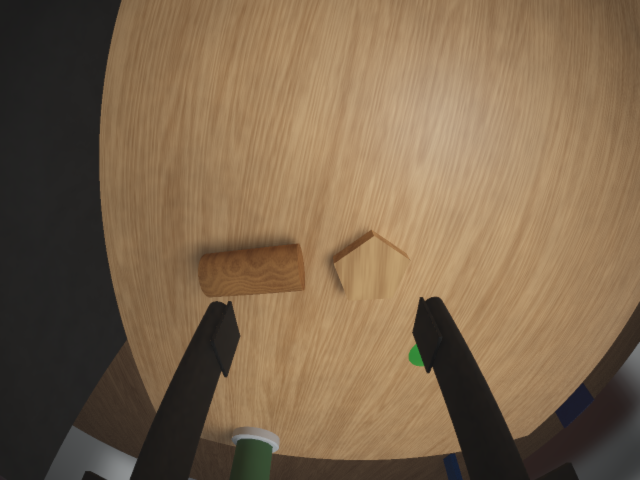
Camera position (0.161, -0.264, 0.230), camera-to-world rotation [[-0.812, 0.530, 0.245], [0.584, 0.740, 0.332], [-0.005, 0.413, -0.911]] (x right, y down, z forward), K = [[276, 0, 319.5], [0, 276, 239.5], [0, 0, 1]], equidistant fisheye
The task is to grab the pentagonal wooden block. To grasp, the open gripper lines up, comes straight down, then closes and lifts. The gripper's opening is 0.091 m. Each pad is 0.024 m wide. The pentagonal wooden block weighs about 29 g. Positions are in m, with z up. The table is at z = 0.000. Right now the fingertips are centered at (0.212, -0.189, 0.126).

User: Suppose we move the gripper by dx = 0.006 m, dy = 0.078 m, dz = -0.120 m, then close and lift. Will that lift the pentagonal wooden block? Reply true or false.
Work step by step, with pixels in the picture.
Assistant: Open fingertips: (319, 292) and (408, 289)
Their height above the table: 0.006 m
Way in: clear.
The fingers overlap it by 0.008 m from their tips.
Width at the pads: 0.053 m
Once gripped, the pads press on it about 20° from head-on.
Weight: about 29 g
Center of mass: (371, 269), 0.024 m horizontally from the middle of where it's gripped
The pads can hold that.
Answer: true
